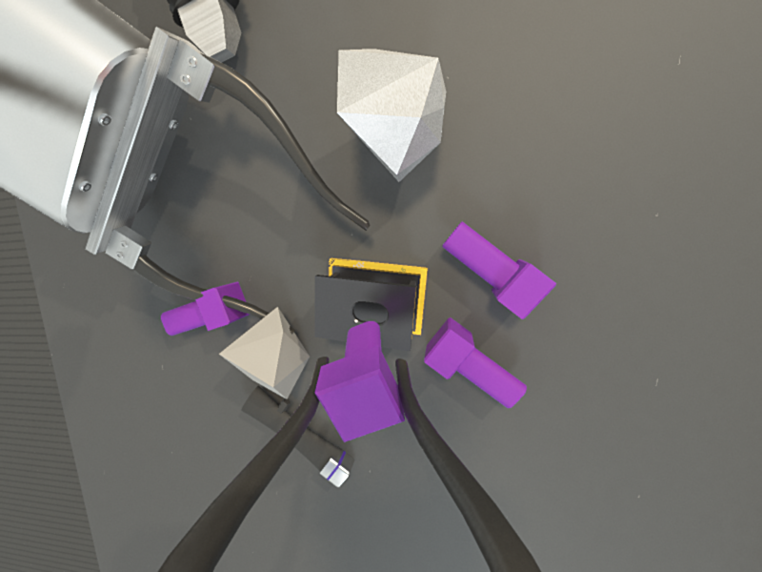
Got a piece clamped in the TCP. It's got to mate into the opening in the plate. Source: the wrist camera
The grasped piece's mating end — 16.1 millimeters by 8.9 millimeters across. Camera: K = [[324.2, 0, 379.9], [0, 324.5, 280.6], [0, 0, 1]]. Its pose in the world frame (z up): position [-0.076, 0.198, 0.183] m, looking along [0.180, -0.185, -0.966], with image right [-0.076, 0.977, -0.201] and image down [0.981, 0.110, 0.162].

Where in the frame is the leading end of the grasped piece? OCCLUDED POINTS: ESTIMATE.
(363, 331)
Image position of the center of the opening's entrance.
(369, 313)
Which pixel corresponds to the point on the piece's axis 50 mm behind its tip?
(361, 404)
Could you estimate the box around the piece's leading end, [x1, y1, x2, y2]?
[348, 321, 378, 341]
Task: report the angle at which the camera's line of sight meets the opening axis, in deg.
25°
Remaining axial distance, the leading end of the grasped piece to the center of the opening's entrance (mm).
9 mm
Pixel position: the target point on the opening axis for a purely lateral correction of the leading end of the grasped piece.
(364, 320)
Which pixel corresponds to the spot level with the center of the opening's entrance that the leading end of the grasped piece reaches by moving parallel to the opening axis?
(368, 324)
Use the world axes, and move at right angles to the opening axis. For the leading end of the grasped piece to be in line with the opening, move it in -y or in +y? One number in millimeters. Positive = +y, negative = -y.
0
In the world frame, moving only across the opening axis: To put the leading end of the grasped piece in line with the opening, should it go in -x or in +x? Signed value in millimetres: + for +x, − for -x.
-6
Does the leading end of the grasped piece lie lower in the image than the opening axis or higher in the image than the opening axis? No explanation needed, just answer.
Lower
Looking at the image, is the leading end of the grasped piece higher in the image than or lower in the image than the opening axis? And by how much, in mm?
Lower, 6 mm
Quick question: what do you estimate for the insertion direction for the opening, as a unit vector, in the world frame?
[-0.09, 0.00, -1.00]
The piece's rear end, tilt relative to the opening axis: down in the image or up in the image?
Down
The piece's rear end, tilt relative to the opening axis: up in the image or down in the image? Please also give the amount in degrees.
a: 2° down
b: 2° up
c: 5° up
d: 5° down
d
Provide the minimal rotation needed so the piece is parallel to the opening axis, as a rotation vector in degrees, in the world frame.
[14, -4, -1]
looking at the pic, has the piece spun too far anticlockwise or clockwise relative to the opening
anticlockwise
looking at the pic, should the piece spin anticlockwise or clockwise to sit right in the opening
clockwise
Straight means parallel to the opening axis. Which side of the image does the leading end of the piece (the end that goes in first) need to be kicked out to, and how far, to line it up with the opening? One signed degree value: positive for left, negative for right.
-14°
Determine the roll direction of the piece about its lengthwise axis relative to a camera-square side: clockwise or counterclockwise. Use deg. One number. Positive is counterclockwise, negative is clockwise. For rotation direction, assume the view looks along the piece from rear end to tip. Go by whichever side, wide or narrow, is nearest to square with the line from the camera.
+25
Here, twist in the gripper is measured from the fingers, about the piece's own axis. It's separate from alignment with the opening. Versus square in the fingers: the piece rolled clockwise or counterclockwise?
Counterclockwise
